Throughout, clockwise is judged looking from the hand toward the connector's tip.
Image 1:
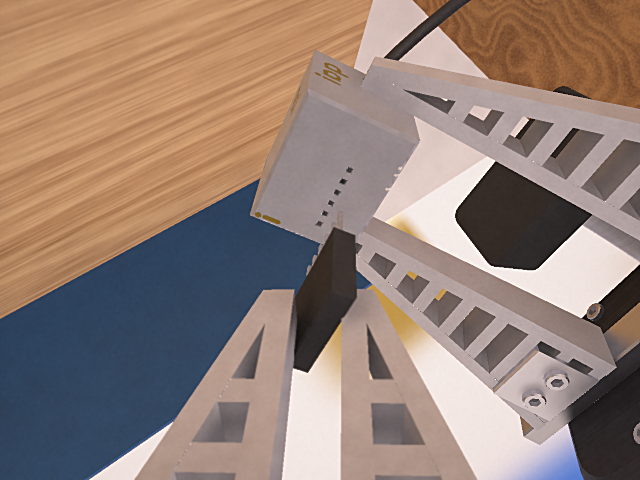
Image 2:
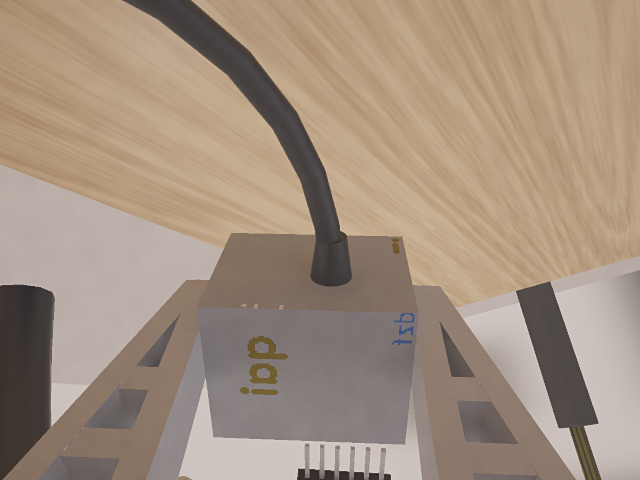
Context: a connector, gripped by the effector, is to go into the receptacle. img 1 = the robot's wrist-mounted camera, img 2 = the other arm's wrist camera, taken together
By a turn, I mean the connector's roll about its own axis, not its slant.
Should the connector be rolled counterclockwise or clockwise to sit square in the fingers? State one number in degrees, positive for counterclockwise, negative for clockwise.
26
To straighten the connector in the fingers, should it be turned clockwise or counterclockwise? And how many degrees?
26° counterclockwise
